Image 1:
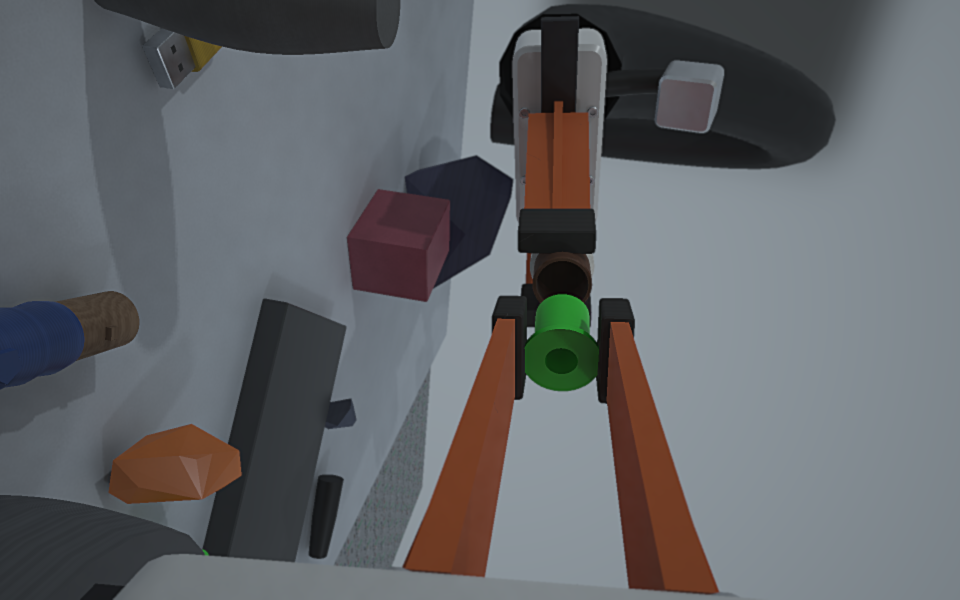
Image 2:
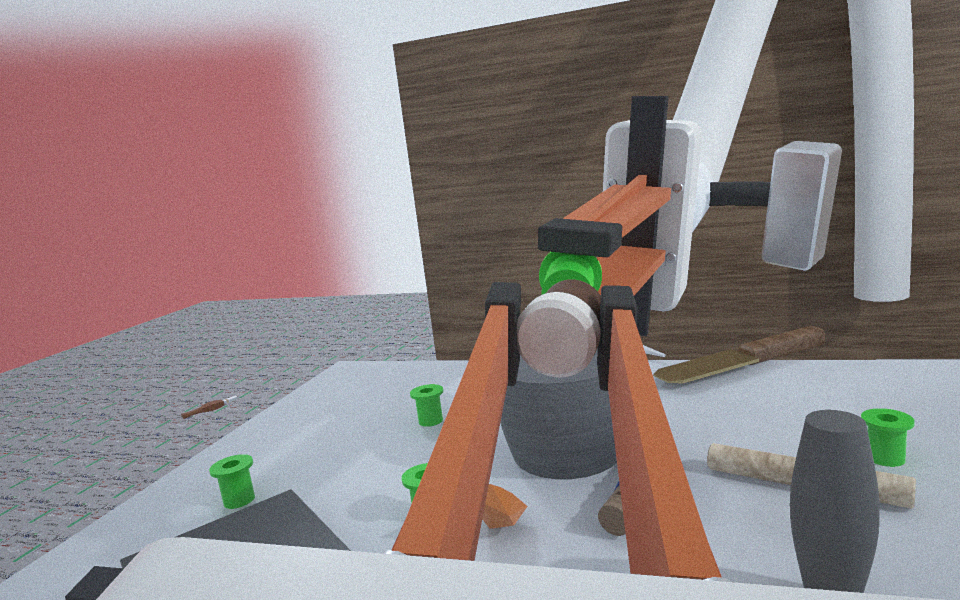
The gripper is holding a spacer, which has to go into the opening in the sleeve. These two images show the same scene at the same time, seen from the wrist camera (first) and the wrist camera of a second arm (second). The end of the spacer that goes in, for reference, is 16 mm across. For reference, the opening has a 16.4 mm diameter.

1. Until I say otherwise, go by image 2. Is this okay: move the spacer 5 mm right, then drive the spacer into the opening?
No. Tilt the spacer's tail end 10° right, pivoting on its leading end. Then make that move, and guide it straight in.
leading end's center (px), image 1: (562, 316)
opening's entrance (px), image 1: (562, 285)
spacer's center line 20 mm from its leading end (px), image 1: (561, 358)
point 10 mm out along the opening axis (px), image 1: (562, 297)
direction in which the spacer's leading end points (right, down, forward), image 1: [0.11, -0.54, 0.83]
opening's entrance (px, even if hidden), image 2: (573, 309)
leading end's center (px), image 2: (566, 294)
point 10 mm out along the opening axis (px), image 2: (580, 299)
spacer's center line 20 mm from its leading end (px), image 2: (570, 276)
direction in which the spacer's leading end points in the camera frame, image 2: [-0.18, 0.32, -0.93]
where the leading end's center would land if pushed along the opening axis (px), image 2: (556, 307)
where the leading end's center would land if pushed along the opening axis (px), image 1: (562, 300)
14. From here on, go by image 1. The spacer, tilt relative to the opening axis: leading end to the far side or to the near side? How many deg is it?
near side, 10°
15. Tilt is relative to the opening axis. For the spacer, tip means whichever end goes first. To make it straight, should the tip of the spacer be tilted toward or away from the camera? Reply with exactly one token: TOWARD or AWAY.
AWAY
